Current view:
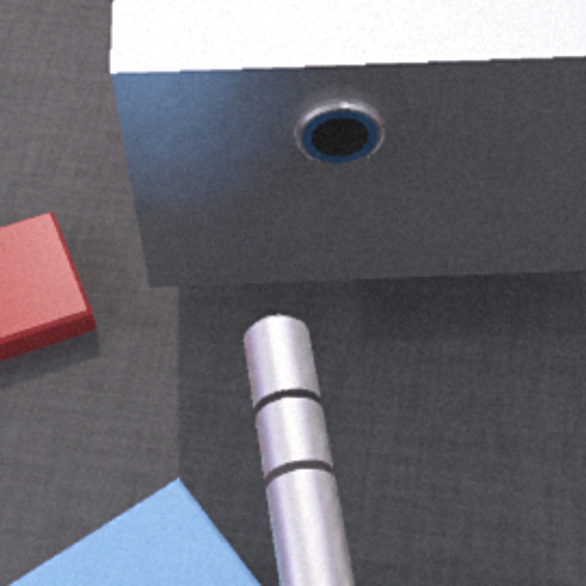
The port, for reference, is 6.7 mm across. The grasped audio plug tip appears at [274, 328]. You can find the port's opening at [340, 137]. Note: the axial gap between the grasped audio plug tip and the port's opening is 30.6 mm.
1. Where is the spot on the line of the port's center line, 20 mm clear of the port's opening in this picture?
[351, 278]

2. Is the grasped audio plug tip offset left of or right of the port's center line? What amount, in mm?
8.1 mm left

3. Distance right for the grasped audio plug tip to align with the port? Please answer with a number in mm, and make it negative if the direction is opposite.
8.1

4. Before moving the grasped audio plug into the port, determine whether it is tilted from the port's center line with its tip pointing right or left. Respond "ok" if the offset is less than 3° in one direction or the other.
left

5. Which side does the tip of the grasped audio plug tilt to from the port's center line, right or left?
left

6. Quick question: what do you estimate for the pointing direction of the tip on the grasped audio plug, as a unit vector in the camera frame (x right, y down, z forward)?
[-0.15, -0.83, 0.53]

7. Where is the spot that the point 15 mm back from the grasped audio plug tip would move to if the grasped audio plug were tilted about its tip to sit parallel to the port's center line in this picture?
[280, 464]

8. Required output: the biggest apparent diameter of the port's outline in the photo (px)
58

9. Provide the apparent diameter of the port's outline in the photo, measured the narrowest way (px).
40

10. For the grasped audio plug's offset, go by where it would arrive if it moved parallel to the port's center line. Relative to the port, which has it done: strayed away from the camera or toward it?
toward

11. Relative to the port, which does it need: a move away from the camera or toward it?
away

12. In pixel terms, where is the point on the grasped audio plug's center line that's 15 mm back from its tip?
[297, 462]

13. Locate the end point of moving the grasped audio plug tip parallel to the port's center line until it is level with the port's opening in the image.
[265, 98]

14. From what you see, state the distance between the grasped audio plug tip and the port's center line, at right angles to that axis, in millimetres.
10.7
